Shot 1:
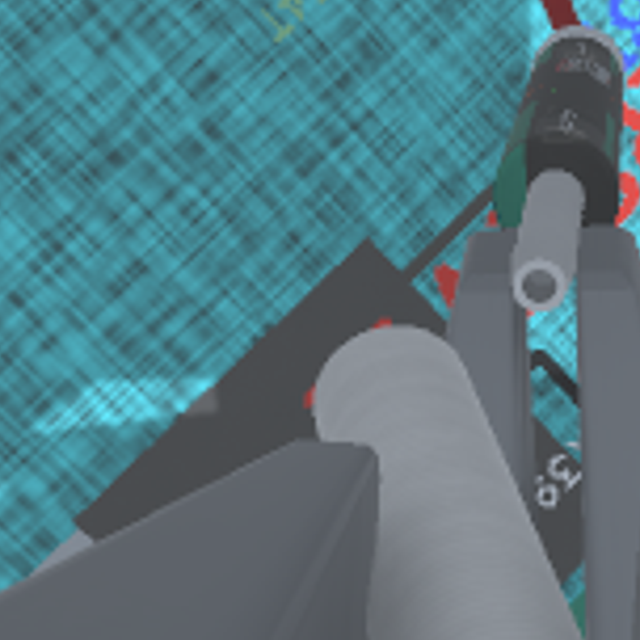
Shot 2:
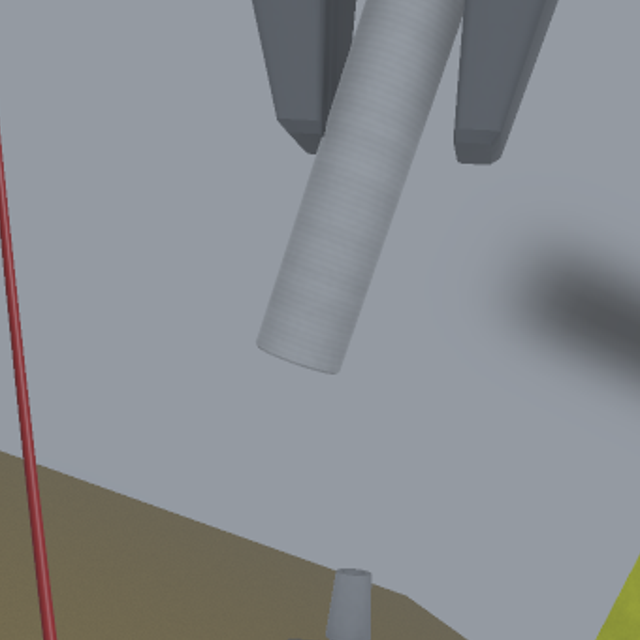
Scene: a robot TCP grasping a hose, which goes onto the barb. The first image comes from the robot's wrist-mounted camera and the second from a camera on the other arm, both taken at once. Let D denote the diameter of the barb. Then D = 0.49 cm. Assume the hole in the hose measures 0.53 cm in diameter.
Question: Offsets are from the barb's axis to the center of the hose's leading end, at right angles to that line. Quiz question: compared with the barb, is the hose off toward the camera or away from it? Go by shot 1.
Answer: Away from it

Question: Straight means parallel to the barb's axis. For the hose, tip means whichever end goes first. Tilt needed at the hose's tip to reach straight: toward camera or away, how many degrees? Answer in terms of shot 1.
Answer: Away, 3.0°

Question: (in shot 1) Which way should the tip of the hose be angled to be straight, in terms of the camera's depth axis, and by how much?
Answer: Away from the camera, 3.0°

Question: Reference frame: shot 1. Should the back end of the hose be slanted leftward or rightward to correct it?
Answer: It should be slanted leftward.

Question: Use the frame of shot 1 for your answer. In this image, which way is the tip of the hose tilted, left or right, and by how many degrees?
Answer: Left, 16.4 degrees

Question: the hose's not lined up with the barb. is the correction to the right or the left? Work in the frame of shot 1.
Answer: to the right

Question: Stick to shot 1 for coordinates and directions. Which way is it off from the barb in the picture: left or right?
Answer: Left

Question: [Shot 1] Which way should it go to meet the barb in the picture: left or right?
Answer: Right
